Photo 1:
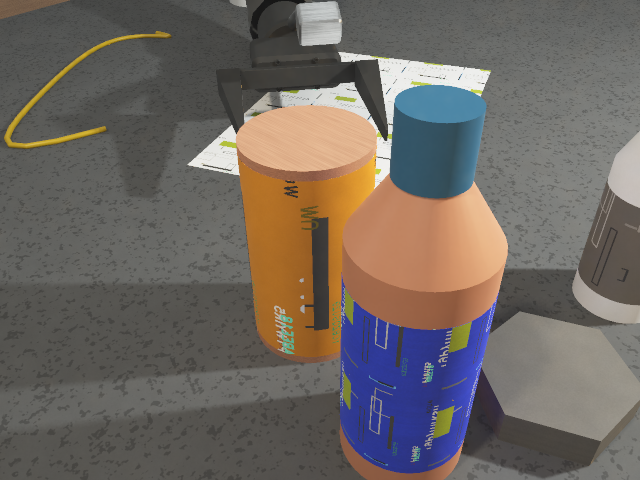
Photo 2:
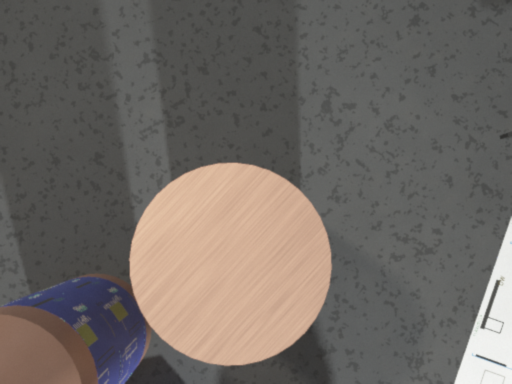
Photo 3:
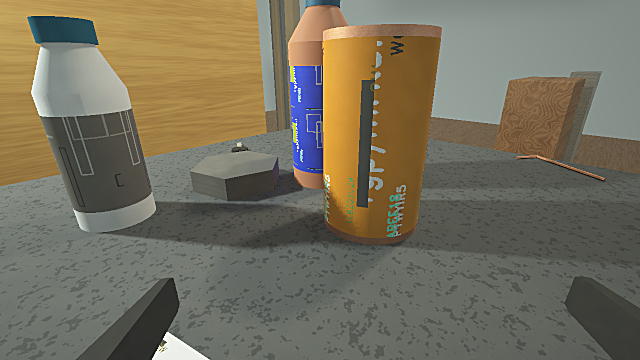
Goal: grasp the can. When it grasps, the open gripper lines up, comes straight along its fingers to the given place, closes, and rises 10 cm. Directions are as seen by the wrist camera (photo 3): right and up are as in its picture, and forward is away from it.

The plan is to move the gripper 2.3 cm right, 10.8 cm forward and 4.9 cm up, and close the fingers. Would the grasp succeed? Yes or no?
Yes
